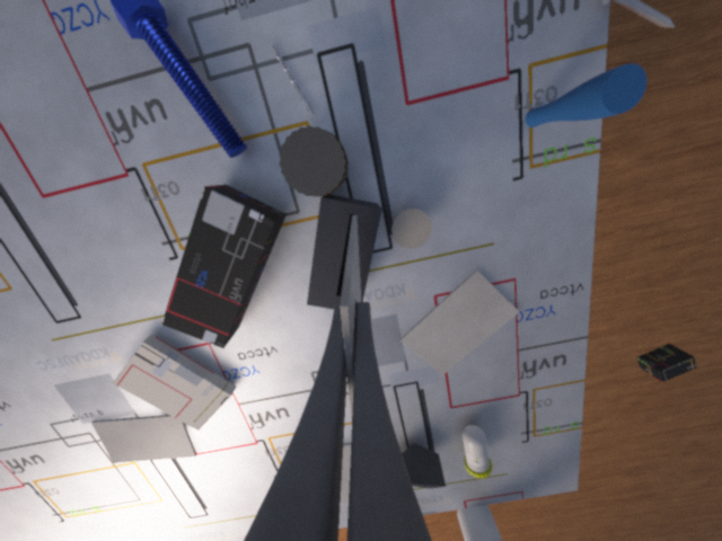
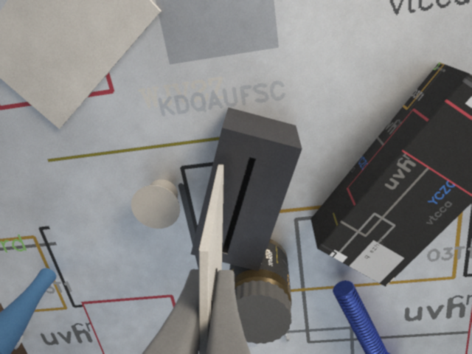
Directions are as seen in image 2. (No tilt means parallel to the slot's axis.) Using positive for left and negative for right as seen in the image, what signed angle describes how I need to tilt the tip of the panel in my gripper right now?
-2°
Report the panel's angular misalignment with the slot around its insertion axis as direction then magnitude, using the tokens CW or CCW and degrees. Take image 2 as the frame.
CCW 13
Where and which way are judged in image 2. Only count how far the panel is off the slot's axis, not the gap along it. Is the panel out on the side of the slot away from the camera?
Yes
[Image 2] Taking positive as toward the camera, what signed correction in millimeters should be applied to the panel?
+2.5 mm
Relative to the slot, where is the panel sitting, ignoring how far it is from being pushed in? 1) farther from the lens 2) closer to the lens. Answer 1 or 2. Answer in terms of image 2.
1
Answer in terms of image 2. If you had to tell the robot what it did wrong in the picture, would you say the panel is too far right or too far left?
I'd say it's too far left.
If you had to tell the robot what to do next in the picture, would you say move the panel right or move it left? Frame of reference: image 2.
I'd say move it right.
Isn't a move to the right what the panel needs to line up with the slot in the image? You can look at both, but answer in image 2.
Yes
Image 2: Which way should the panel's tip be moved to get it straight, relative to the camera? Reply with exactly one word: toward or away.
toward
